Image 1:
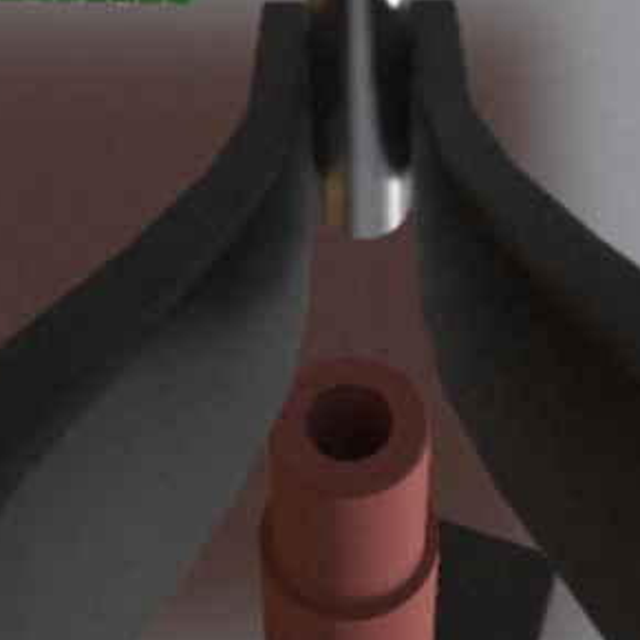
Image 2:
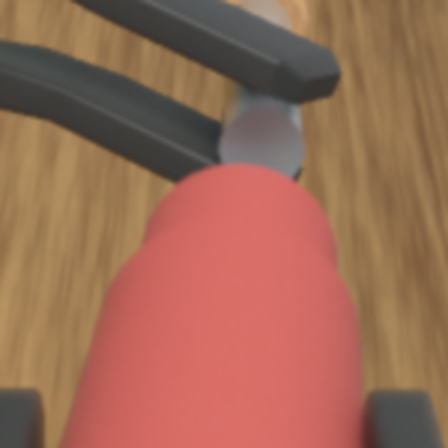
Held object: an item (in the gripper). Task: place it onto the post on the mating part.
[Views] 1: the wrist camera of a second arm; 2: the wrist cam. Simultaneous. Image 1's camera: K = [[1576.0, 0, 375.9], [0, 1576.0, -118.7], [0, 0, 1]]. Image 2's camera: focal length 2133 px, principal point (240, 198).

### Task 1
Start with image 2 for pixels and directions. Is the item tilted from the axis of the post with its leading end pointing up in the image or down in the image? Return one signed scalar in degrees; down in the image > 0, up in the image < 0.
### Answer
0
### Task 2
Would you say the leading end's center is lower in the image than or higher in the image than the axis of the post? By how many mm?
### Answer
lower, 1 mm
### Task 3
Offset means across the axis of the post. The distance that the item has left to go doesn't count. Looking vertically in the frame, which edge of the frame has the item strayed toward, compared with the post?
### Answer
The bottom edge
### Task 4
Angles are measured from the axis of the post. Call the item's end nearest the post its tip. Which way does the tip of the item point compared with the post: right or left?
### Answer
Right
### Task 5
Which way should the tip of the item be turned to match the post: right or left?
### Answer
Left
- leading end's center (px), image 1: (349, 422)
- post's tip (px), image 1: (362, 201)
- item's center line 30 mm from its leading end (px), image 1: (348, 621)
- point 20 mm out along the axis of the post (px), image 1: (365, 371)
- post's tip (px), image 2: (262, 149)
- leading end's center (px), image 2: (239, 257)
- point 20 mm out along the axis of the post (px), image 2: (264, 225)
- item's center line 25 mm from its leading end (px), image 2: (221, 402)
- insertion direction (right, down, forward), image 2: [0.00, -0.27, 0.96]
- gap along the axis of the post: 25 mm
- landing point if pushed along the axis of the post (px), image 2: (240, 159)
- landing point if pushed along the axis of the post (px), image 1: (343, 216)
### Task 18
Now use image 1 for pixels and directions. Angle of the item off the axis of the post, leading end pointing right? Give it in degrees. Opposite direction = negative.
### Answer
1
